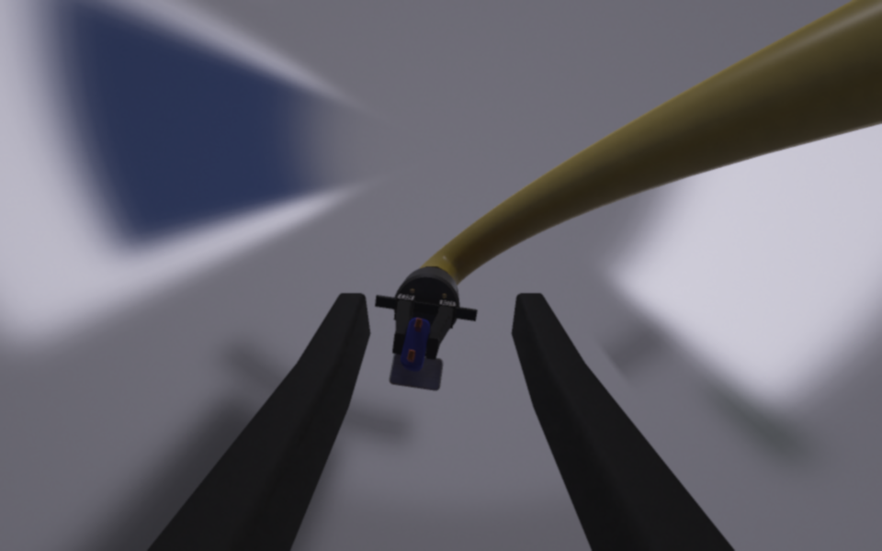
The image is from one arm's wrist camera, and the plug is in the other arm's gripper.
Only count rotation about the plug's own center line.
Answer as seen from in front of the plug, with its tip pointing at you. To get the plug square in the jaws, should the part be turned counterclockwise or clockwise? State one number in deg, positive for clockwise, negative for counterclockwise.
-3

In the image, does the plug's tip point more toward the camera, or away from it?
Toward
